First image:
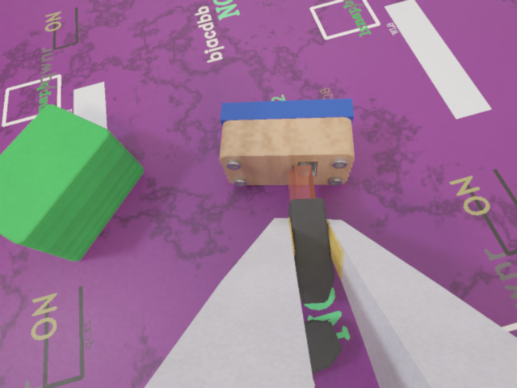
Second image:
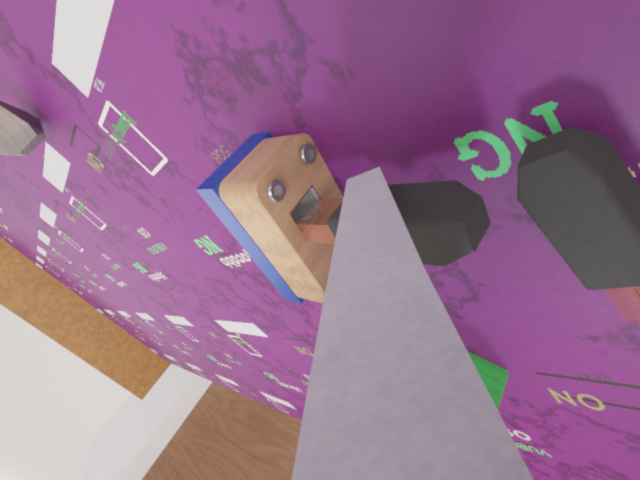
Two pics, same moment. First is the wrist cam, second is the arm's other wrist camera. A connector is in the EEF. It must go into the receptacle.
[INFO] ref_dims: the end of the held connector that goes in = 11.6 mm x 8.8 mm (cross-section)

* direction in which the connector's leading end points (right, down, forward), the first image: [-0.04, -0.90, 0.44]
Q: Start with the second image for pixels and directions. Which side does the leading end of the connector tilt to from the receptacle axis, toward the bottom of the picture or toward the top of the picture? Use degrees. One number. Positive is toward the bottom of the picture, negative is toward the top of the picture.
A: 2
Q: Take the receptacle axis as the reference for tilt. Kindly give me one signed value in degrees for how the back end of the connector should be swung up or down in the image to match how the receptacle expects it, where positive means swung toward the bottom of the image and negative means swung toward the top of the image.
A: +2°
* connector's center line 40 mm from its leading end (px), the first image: (312, 273)
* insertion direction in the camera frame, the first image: [0.03, -0.92, 0.40]
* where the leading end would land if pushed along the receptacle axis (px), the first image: (301, 166)
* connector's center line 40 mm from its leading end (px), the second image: (435, 222)
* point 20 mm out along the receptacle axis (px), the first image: (308, 215)
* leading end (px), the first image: (301, 172)
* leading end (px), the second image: (313, 220)
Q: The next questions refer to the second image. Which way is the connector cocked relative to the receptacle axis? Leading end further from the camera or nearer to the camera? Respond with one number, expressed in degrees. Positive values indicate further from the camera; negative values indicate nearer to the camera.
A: 5
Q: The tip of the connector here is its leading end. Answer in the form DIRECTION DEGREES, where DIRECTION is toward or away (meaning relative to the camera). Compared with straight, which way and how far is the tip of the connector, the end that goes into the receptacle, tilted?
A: away 5
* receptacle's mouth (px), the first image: (307, 169)
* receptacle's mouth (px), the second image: (307, 208)
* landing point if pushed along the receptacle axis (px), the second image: (307, 219)
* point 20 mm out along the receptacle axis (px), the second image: (362, 210)
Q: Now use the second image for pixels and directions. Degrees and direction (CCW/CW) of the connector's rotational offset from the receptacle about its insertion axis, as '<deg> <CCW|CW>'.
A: 4 CW
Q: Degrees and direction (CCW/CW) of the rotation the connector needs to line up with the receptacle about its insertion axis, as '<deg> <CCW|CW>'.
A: 4 CCW
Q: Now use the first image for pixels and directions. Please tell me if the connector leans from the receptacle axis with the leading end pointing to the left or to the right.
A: left
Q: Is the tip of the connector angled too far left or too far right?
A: Too far left
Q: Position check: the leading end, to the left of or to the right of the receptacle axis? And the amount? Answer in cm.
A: left, 0.24 cm
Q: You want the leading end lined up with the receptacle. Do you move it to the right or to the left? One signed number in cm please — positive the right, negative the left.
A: 0.24
